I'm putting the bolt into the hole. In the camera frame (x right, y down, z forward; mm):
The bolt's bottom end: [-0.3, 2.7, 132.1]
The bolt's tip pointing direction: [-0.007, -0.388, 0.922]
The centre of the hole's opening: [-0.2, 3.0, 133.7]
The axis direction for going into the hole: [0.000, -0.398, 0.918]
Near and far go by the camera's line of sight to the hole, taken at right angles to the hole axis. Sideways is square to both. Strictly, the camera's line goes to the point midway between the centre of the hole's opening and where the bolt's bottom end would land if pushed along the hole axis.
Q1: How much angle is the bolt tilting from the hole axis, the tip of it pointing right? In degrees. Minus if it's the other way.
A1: 0
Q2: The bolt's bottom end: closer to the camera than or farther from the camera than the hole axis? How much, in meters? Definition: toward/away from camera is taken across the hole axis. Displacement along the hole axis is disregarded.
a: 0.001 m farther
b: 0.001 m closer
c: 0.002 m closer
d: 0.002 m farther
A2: b
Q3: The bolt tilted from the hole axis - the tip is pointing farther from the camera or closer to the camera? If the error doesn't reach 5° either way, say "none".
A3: none
